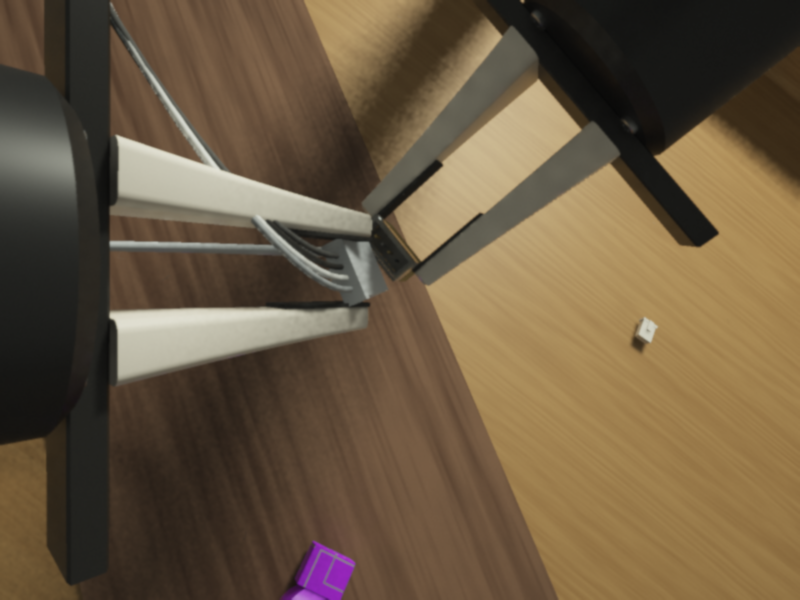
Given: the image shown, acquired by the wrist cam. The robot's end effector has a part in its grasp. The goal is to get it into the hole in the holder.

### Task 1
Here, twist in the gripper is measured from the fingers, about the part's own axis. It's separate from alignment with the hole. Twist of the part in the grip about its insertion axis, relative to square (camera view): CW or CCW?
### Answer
CCW
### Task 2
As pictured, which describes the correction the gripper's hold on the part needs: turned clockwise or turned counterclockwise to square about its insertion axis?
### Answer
It needs to be turned clockwise.
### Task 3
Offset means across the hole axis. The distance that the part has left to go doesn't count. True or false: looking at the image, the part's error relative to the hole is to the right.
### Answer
False
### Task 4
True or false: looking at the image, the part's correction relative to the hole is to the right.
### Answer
True
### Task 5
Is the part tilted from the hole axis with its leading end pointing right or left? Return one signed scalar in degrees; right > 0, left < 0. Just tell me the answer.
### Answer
9.1
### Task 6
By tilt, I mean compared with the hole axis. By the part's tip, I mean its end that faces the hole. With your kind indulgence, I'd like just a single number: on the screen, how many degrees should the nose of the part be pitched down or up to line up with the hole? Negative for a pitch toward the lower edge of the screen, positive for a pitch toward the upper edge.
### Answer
-3.8°
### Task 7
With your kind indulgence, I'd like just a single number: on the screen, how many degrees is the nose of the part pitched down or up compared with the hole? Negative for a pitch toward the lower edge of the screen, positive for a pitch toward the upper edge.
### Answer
+3.8°
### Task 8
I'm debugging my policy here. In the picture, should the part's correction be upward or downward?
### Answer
Upward
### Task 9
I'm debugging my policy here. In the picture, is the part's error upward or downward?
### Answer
Downward
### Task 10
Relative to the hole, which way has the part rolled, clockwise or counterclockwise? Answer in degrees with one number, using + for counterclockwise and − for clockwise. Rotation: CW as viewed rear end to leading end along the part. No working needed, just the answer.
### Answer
-16.1
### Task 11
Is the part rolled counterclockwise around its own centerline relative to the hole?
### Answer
no
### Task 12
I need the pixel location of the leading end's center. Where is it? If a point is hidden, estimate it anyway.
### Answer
(370, 269)
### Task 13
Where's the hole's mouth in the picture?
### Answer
(384, 247)
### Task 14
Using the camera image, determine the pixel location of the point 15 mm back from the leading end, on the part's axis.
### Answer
(349, 271)
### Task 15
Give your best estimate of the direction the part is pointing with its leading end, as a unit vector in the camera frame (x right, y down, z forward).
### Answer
[0.30, -0.10, 0.95]
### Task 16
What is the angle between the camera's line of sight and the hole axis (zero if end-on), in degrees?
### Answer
10.8°
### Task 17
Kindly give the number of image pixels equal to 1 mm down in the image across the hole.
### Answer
3.5
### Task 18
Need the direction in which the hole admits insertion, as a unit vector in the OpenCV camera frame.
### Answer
[0.14, -0.04, 0.99]
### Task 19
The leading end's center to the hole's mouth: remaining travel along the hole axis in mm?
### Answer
Hard to tell when looking along the axis: about 0 to 9 mm. A look from the side would help.
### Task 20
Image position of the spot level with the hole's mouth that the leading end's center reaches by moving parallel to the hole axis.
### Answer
(370, 269)
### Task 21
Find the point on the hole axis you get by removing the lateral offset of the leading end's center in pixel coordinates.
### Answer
(384, 247)
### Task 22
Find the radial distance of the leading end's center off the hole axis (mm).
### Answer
7.3 mm
